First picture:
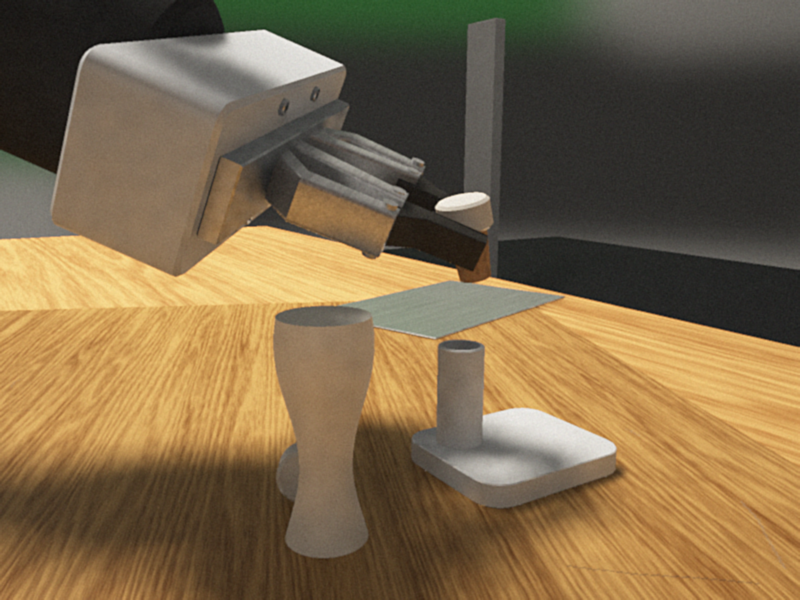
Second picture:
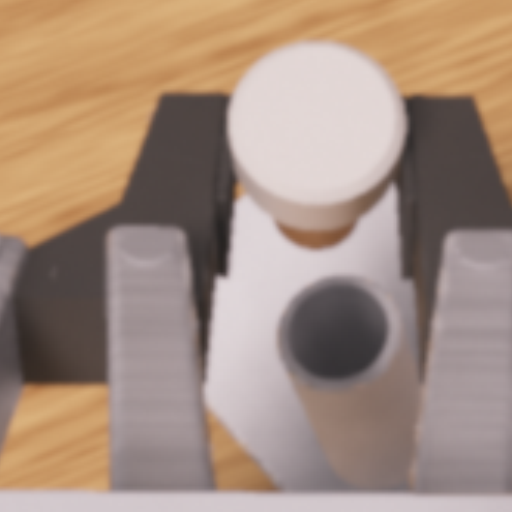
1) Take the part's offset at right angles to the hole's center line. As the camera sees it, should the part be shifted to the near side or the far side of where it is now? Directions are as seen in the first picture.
the far side

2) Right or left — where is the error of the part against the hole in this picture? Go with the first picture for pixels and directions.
Right

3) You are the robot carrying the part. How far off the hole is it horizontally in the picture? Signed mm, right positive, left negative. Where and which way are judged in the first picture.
+4.0 mm

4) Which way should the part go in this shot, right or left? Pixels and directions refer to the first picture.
It should go left.

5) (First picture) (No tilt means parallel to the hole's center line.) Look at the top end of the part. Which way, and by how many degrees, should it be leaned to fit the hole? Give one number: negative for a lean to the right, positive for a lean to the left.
-11°

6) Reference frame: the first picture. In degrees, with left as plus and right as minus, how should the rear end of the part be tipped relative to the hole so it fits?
-11°

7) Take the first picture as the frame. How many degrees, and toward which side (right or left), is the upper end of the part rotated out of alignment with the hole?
11° to the left

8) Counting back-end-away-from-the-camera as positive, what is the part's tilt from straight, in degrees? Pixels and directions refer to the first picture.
-10 degrees
